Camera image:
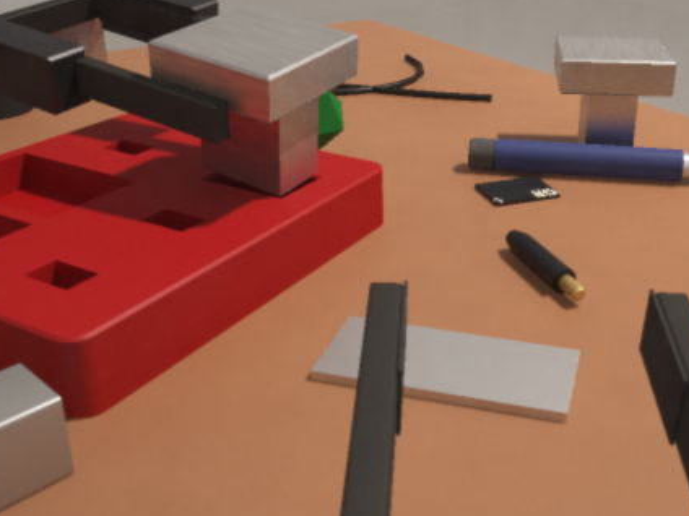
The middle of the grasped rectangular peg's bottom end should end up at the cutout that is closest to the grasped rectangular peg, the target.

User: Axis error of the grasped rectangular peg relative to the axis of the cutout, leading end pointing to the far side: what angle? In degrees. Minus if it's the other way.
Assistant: 9
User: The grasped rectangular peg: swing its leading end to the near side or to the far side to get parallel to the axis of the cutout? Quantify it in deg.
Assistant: Near side, 9°
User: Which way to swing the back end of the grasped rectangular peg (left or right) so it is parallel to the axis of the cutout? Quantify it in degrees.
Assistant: Left, 2°
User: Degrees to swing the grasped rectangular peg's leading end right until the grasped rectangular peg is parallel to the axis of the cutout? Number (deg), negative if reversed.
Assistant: 2
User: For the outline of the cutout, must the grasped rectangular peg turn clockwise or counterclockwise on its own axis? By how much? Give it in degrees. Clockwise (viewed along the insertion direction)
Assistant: 0°
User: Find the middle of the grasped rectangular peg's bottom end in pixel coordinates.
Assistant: (260, 169)
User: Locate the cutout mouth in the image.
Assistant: (260, 177)
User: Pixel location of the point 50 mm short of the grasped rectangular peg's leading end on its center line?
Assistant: (256, 49)
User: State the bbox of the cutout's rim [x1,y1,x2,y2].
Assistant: [202, 160, 319, 197]
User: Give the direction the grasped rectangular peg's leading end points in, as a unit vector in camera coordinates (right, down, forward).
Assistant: [-0.07, 0.86, 0.50]
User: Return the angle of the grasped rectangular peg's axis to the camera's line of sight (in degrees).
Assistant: 61°
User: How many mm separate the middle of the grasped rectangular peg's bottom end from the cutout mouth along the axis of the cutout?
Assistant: 3.6 mm
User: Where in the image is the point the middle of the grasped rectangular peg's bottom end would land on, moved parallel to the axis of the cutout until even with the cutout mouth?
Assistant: (260, 177)
